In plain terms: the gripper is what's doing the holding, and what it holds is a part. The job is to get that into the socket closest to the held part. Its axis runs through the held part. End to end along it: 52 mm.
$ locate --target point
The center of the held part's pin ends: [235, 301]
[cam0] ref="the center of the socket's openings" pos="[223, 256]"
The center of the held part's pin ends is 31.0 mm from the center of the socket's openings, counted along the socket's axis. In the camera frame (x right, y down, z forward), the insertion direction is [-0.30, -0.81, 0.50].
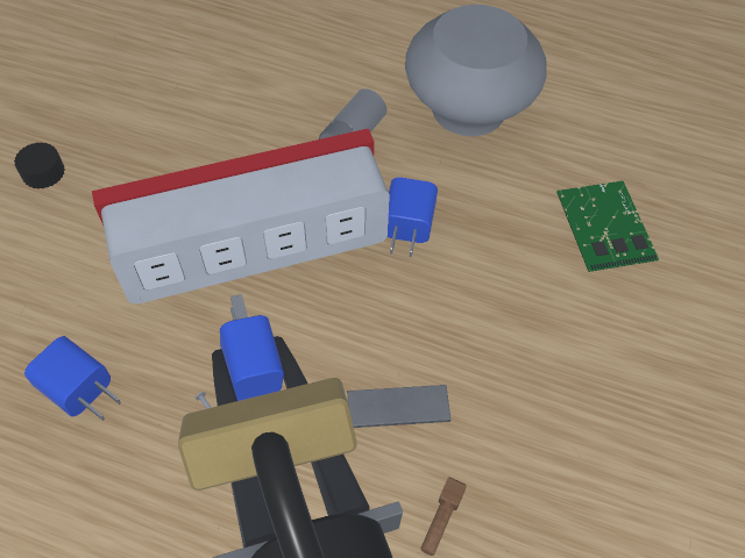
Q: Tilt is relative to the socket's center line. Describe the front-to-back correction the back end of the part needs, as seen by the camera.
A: Leaning toward the camera
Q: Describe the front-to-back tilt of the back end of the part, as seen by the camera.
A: Leaning away from the camera
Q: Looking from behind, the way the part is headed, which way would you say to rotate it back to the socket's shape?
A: Counterclockwise.
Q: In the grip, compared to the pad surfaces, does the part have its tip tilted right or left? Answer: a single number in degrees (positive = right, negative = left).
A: 1.0
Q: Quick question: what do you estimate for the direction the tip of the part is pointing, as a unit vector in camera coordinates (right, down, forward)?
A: [-0.30, -0.84, 0.44]
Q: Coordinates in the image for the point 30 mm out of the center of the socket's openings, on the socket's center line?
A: [235, 300]
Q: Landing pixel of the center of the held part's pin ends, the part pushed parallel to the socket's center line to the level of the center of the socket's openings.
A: [223, 256]
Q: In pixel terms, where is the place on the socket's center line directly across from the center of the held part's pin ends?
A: [235, 301]
